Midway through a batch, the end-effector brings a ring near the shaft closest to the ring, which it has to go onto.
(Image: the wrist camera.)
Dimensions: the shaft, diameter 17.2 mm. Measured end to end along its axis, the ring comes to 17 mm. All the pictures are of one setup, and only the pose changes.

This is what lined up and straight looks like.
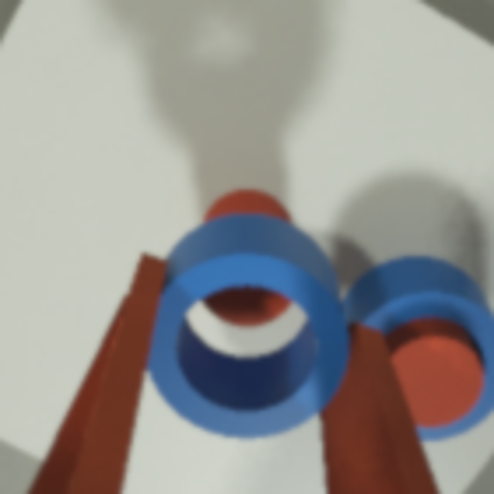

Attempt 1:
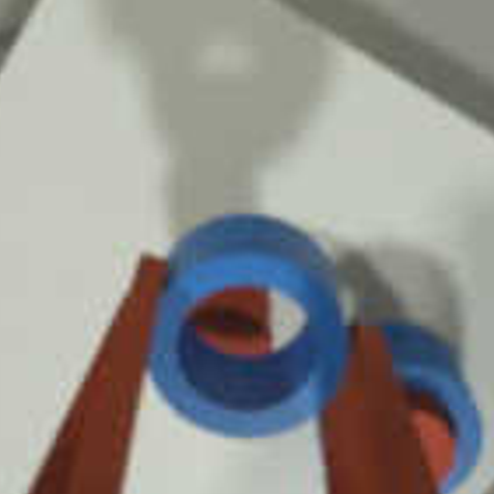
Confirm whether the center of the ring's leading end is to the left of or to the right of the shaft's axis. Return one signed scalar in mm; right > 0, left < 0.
+3.8
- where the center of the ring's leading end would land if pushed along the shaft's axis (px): (246, 287)
